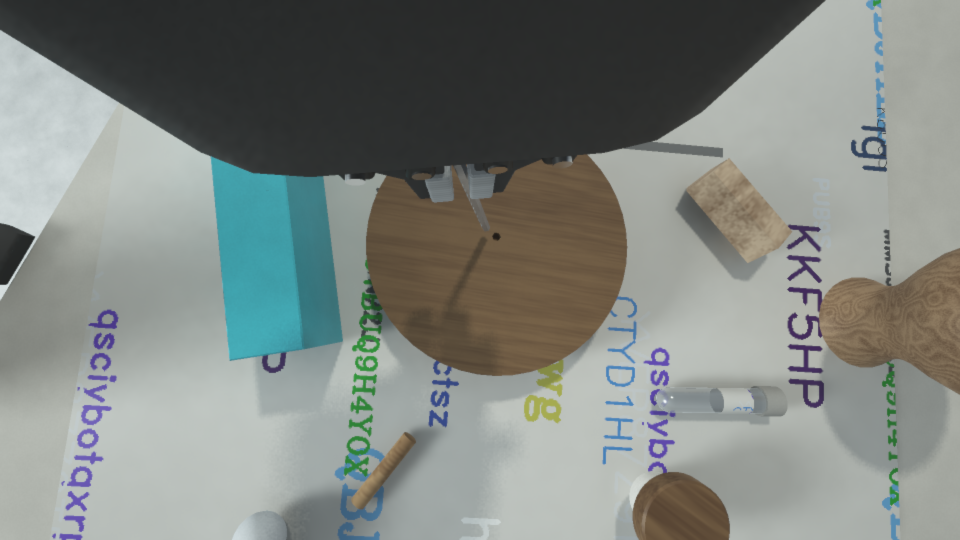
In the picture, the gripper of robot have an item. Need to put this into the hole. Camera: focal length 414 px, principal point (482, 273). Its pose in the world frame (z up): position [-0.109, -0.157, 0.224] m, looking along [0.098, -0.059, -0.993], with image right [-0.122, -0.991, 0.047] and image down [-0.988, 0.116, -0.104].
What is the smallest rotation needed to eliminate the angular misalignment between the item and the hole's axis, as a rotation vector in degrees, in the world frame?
[9, -2, 0]

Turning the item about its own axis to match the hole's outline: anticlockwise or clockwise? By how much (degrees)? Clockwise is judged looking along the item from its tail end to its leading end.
Can't tell exactly from this view: somewhere between 23.0° clockwise and 8.0° anticlockwise. I'd look again from closer, or from another side.

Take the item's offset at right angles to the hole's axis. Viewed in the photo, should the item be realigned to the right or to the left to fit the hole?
Right

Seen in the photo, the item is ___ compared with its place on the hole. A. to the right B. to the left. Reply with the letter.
B

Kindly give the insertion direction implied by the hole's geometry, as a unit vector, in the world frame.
[0.00, 0.00, -1.00]

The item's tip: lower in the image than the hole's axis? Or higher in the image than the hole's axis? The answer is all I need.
higher

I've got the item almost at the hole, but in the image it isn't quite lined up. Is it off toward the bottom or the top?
top

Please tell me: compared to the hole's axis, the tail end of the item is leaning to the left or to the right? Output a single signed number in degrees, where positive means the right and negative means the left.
-9.0

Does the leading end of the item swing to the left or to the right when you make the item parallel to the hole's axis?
left

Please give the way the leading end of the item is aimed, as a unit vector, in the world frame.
[-0.04, -0.15, -0.99]

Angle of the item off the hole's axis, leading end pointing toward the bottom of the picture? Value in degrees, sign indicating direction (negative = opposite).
1.4

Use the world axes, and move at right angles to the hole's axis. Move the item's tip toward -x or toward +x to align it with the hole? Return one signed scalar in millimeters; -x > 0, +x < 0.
3.2

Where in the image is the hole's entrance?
(496, 236)

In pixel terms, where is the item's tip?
(486, 228)

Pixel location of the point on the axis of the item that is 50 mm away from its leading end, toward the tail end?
(471, 193)

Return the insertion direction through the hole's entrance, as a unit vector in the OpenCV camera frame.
[-0.05, 0.10, 0.99]

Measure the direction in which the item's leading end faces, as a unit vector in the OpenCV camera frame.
[0.11, 0.13, 0.99]

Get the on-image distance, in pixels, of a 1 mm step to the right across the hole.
2.1

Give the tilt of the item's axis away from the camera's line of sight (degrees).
14.9°

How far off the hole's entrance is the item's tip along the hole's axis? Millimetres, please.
Unclear when looking along the axis: about 0 to 14 mm. A side view would settle it.

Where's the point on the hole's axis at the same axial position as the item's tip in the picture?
(497, 233)

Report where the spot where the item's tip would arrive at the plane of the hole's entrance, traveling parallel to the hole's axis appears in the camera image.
(485, 231)
